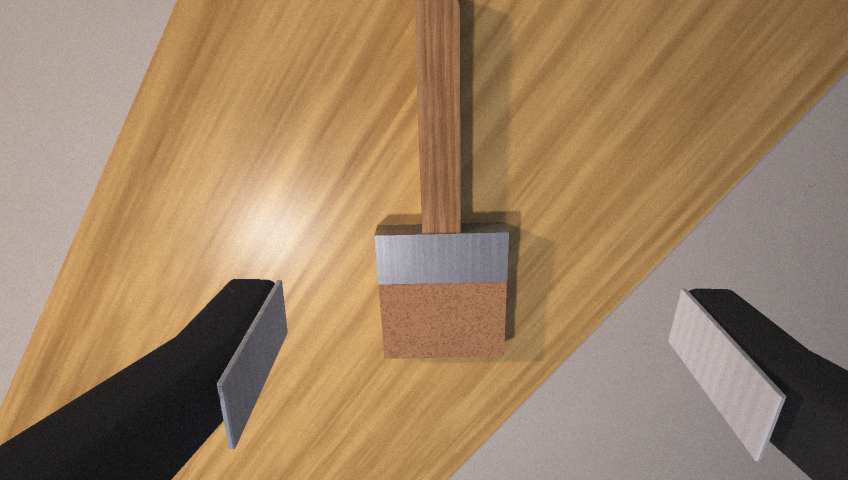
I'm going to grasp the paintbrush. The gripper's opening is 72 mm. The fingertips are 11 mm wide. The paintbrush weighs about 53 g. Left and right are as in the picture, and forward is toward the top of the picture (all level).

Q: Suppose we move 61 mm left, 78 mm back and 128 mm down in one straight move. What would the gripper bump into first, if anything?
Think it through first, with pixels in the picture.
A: Path of the gripper's tip: (479, 311) to (321, 307)
Height above the table: 150 mm to 22 mm
Nothing is in the way.
Answer: Nothing

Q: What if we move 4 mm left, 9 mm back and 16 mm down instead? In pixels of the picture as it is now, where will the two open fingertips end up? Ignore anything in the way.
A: (291, 303) and (615, 309)
